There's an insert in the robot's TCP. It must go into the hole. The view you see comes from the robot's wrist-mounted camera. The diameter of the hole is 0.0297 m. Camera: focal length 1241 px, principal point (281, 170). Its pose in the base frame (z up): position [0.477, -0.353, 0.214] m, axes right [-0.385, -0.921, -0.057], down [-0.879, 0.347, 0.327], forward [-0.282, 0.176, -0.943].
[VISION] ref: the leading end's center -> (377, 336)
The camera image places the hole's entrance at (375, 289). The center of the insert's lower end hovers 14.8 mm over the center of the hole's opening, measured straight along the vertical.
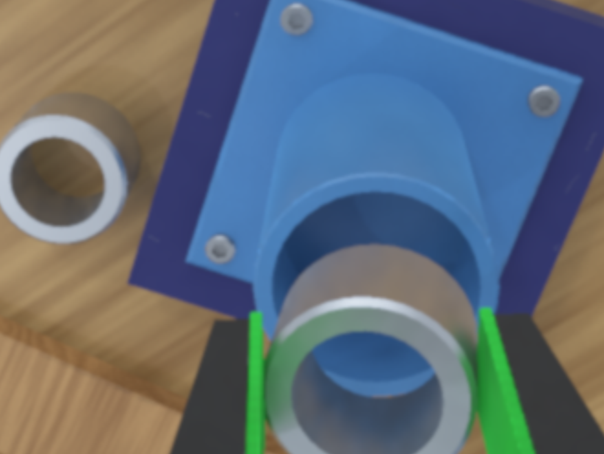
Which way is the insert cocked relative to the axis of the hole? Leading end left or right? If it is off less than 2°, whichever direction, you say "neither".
right
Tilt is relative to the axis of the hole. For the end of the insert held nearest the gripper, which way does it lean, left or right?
left
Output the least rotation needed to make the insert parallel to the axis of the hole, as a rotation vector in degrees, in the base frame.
[5, -2, 0]
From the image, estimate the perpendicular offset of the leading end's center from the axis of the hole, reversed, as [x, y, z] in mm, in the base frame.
[-0.1, 0.0, 0.0]
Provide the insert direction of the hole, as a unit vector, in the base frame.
[0.00, 0.00, -1.00]
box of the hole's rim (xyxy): [272, 191, 480, 381]
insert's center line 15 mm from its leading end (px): (367, 392)
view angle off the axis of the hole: 25°
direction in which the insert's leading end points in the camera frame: [0.15, -0.33, 0.93]
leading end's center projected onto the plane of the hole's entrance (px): (375, 288)
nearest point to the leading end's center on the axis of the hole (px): (377, 336)
